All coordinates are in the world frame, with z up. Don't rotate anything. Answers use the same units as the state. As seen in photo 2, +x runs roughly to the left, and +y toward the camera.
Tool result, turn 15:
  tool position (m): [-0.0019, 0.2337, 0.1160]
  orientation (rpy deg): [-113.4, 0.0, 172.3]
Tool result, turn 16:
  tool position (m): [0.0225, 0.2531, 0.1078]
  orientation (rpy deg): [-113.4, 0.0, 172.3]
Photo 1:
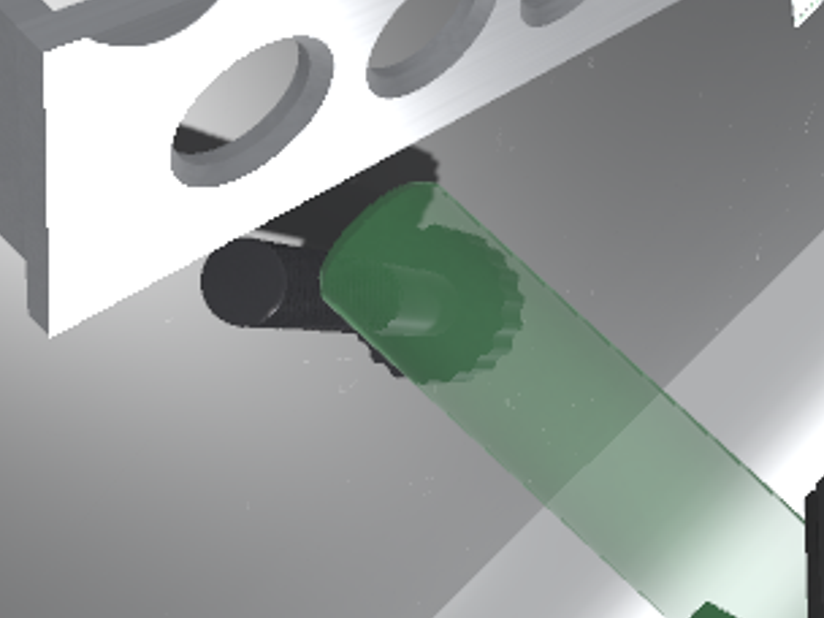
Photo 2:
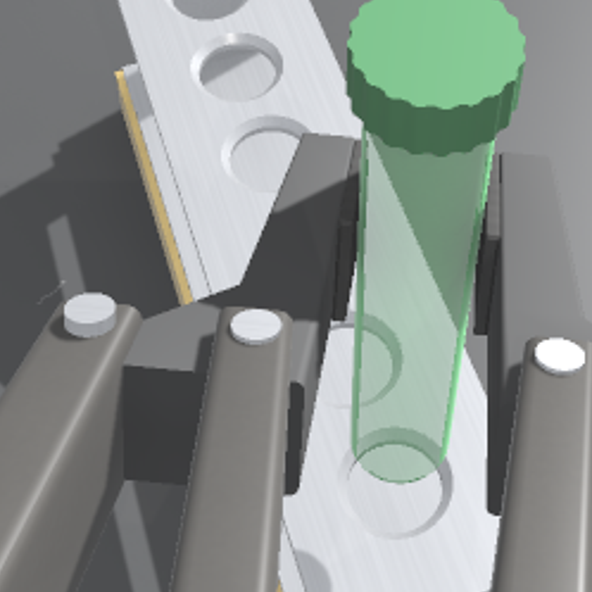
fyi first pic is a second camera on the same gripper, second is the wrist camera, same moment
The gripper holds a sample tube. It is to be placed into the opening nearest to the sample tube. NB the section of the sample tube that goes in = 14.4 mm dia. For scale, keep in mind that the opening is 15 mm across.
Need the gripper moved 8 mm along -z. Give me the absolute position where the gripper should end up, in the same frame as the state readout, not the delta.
[0.0225, 0.2531, 0.0998]

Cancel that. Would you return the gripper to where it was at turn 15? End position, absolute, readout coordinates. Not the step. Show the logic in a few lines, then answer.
Now at [0.0225, 0.2531, 0.1078]
Move by [-0.0244, -0.0194, 0.0082]
x: 0.0225 - 0.0244 = -0.0019
y: 0.2531 - 0.0194 = 0.2337
z: 0.1078 + 0.0082 = 0.1160
Answer: [-0.0019, 0.2337, 0.1160]

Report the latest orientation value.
[-113.4, 0.0, 172.3]

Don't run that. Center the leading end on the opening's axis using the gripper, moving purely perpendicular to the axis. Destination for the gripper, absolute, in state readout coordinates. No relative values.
[0.0224, 0.2523, 0.1078]
